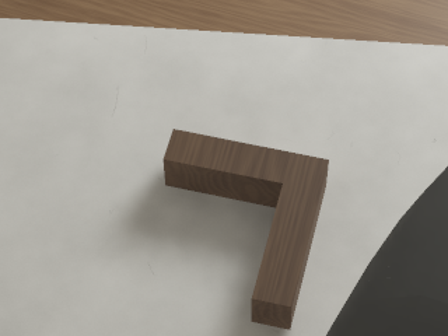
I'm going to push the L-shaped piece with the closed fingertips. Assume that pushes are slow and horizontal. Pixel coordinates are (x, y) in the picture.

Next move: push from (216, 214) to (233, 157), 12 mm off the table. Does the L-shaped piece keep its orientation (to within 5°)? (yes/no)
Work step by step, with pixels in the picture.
In the picture, it goes mostly up.
The center of mass is at (263, 209).
The push's line passes left of the center of mass.
Pushing up, left of the center of mass, turns it clockwise.
Answer: no
